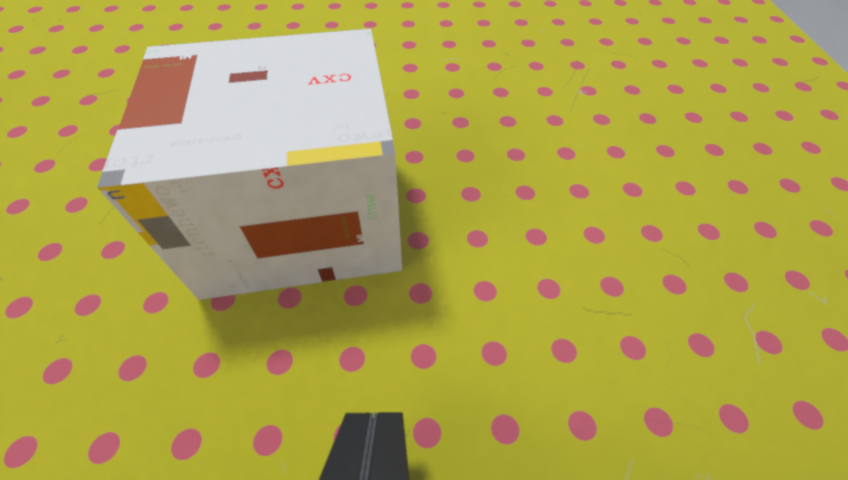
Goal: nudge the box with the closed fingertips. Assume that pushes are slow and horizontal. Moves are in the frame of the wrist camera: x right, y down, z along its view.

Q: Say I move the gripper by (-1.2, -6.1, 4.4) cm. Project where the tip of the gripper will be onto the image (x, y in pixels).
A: (355, 209)

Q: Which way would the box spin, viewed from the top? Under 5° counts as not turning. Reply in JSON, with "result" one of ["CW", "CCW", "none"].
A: {"result": "CCW"}

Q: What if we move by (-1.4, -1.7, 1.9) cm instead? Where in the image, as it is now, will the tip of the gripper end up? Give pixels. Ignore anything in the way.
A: (333, 359)

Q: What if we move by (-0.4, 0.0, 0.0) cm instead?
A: (360, 455)

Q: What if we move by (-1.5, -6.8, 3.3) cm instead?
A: (341, 187)
